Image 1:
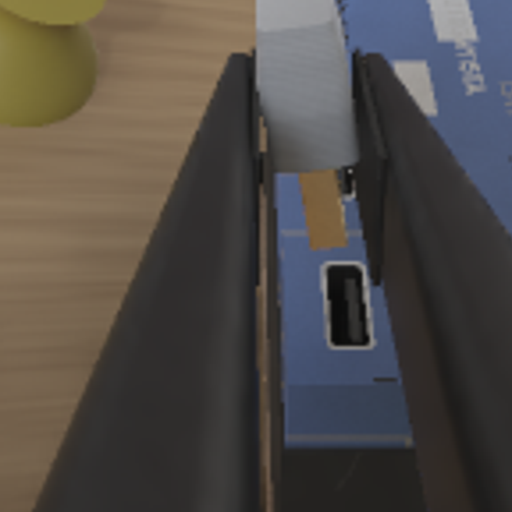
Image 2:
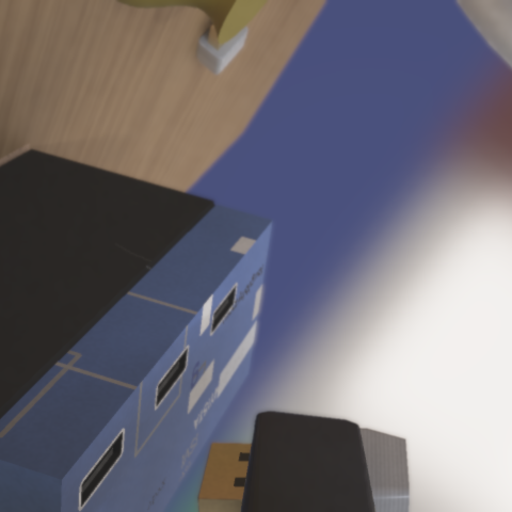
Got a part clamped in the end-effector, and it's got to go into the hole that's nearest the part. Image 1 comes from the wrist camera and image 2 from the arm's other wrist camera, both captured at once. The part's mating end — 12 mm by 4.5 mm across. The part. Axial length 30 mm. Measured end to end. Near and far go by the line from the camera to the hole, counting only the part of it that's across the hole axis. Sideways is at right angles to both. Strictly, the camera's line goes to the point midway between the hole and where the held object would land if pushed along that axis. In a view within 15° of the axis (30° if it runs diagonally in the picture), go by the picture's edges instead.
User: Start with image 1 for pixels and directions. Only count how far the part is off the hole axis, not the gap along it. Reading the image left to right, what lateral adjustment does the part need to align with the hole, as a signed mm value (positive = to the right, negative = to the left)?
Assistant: +3 mm
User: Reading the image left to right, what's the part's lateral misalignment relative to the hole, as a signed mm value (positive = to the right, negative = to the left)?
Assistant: -3 mm
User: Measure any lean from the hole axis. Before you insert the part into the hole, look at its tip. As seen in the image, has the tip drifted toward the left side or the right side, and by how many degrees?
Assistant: The right side, 11 degrees
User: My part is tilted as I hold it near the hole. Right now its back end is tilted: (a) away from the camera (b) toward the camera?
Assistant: a
